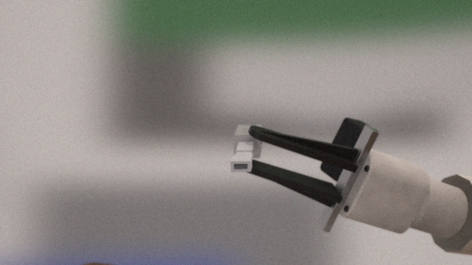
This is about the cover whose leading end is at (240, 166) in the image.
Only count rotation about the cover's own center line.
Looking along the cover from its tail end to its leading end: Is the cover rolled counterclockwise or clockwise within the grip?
Clockwise
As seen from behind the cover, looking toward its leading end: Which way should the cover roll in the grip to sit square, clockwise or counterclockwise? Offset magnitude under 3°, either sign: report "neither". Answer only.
Counterclockwise
